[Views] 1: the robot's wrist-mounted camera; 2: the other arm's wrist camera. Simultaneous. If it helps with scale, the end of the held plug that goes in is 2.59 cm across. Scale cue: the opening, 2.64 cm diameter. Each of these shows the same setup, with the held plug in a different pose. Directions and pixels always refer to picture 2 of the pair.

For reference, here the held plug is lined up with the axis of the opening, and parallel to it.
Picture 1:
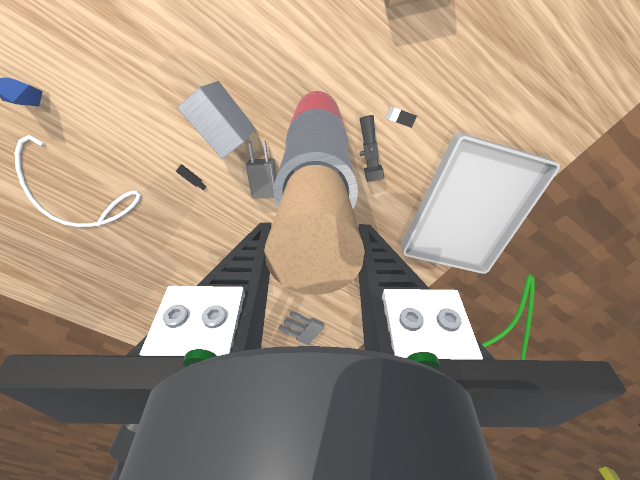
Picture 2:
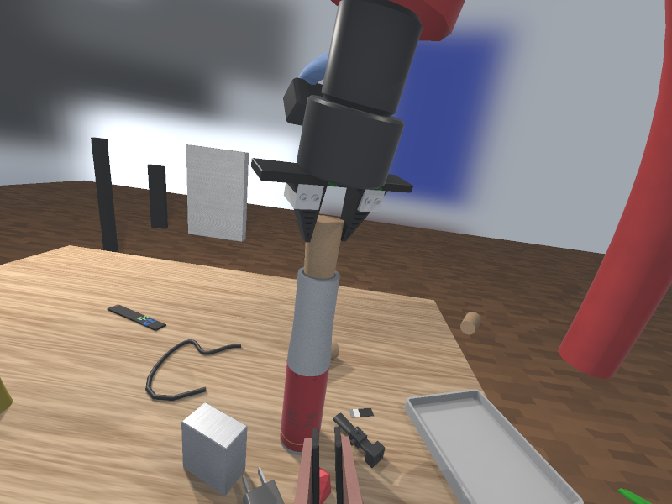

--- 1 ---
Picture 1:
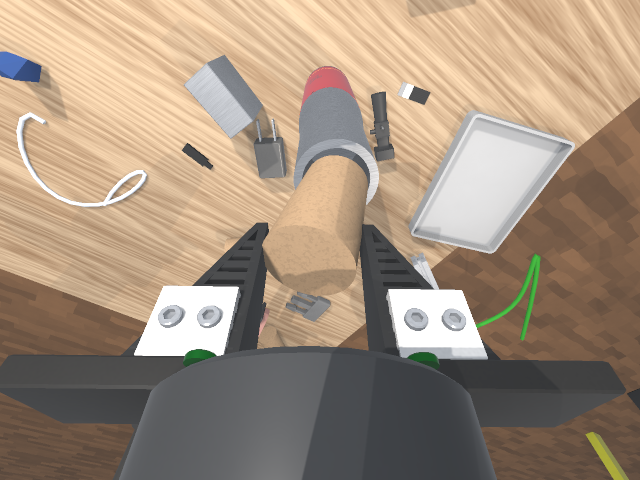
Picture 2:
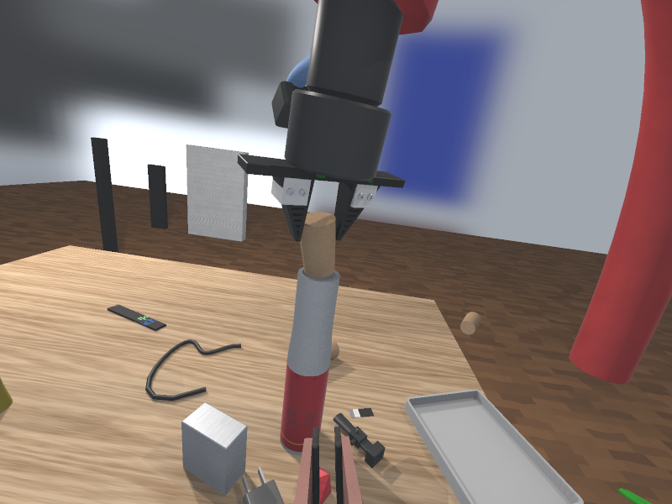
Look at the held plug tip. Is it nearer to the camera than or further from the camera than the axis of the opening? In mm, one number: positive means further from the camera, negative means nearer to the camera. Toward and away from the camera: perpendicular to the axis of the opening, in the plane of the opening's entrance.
0
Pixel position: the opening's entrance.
(319, 273)

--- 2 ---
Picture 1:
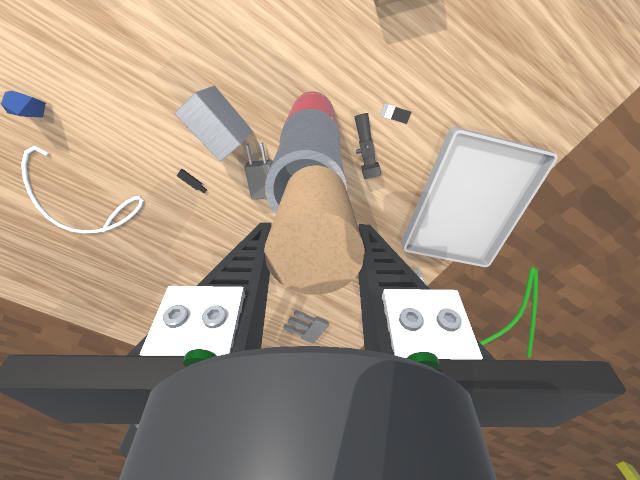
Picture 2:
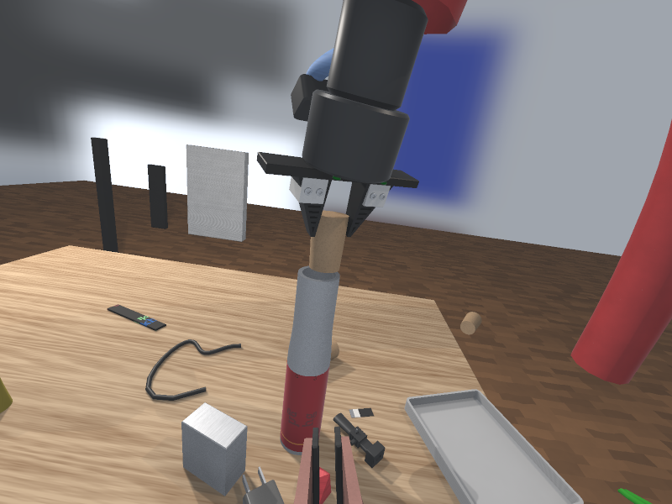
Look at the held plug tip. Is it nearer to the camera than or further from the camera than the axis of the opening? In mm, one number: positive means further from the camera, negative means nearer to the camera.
2
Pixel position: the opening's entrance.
(319, 273)

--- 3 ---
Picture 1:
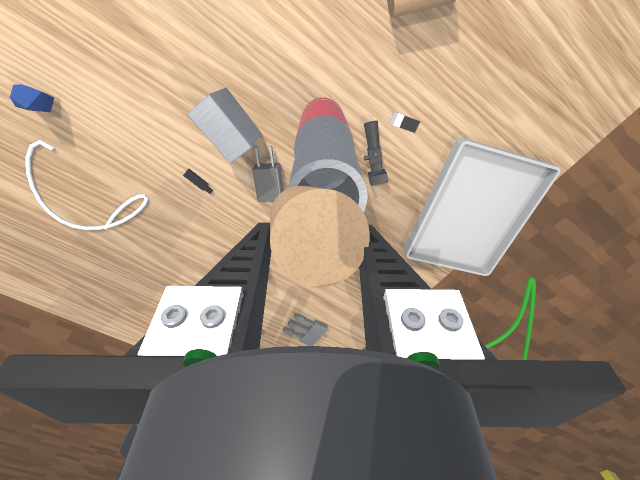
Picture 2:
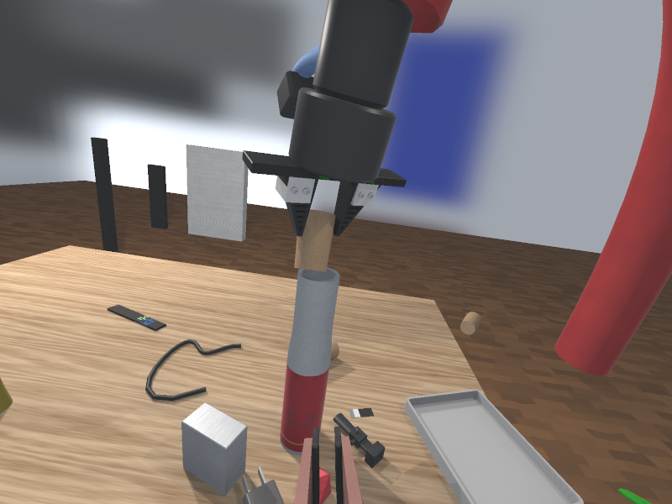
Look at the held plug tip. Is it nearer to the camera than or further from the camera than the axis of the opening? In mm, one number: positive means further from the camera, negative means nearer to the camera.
-9
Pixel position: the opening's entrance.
(319, 273)
